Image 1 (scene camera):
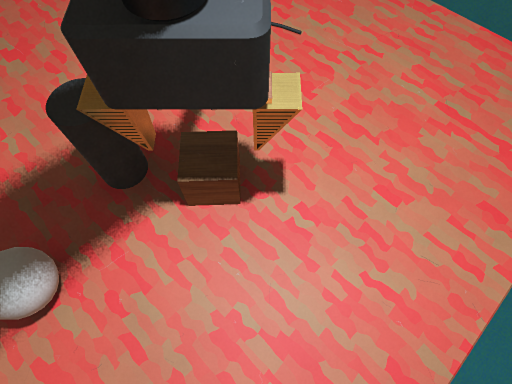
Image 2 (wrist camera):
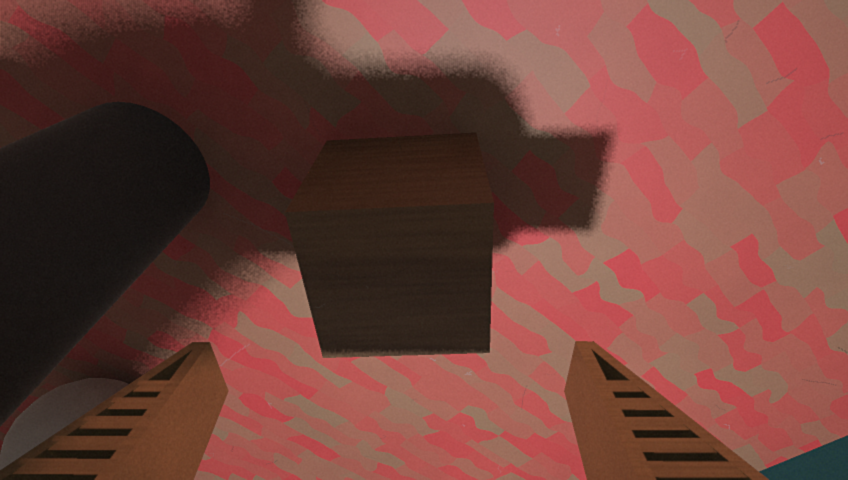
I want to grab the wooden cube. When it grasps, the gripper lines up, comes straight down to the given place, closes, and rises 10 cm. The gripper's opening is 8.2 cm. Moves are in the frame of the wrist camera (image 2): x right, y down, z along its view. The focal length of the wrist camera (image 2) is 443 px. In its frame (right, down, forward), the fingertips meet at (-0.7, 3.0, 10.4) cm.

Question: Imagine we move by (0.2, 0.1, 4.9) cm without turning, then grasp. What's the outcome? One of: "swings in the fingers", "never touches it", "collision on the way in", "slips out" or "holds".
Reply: holds
